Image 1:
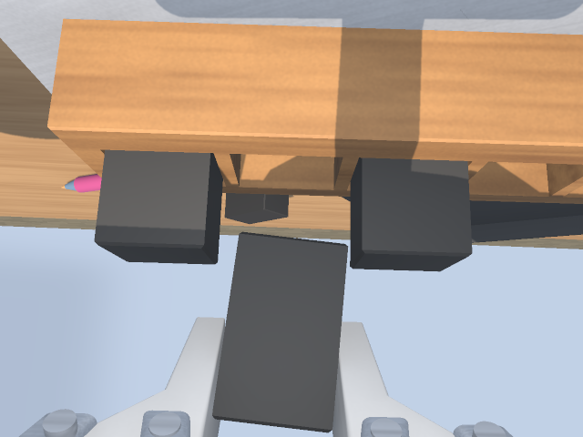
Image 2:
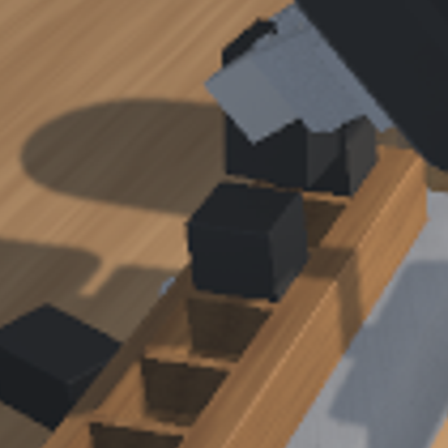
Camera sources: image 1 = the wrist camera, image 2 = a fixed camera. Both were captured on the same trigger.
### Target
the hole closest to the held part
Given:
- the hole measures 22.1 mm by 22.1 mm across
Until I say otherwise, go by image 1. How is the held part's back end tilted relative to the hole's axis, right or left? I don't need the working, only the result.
left

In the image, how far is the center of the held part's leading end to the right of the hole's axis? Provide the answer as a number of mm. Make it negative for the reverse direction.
2

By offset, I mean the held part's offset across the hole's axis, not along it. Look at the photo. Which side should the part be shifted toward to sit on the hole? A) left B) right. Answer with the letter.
A

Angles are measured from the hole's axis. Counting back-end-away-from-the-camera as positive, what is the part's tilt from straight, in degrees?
-3 degrees

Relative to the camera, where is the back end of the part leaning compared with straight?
Toward the camera
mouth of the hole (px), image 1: [286, 173]
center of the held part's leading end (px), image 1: [292, 250]
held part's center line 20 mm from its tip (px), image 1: [280, 349]
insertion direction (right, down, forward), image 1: [0.03, -0.97, 0.24]
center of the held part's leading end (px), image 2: [282, 166]
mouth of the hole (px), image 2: [290, 219]
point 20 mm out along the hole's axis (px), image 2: [283, 150]
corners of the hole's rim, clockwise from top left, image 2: [265, 191], [348, 204], [317, 248], [231, 235]
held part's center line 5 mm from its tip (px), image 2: [282, 148]
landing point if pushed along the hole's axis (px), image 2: [289, 223]
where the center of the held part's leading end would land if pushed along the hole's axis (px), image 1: [294, 173]
